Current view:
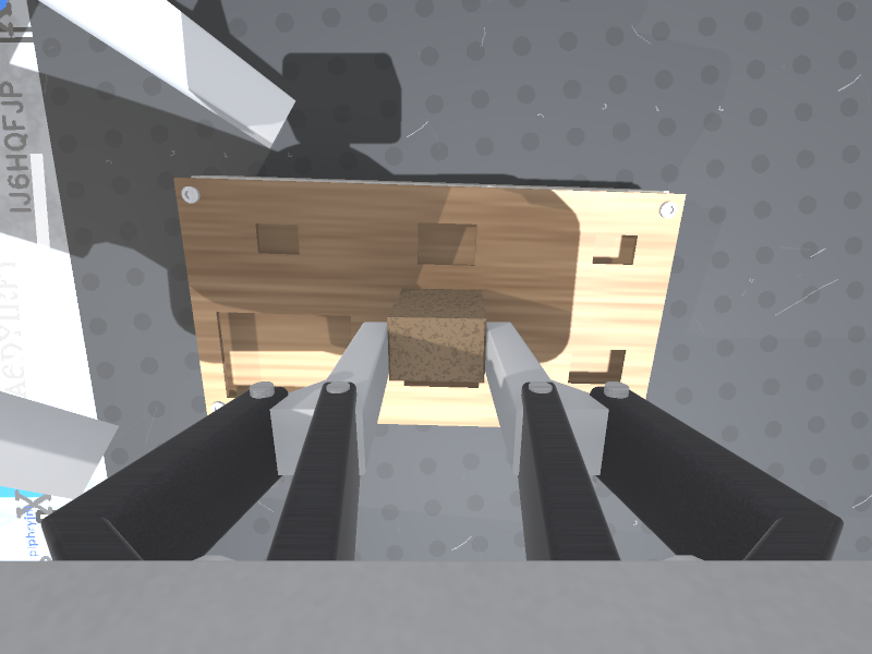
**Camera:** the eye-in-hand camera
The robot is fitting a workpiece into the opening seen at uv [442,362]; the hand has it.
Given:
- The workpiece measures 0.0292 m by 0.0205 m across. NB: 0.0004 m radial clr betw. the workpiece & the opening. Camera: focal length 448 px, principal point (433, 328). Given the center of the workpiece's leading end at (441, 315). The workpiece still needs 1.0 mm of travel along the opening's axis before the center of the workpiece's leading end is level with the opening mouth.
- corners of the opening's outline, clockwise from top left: (404, 335), (482, 338), (478, 388), (403, 385)
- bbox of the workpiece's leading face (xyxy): [404, 289, 479, 339]
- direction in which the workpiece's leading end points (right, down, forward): [0.06, -0.32, 0.95]
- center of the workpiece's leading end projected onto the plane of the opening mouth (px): (441, 314)
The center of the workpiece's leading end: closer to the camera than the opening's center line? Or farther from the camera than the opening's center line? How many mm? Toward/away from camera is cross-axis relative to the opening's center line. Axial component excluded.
closer, 20 mm
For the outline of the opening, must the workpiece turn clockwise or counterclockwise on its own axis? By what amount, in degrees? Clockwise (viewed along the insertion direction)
clockwise, 1.8°
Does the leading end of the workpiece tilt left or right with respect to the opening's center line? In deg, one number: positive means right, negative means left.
+3.3
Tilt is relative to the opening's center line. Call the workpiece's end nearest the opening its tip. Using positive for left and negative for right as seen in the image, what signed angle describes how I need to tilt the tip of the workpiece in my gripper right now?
3.3°
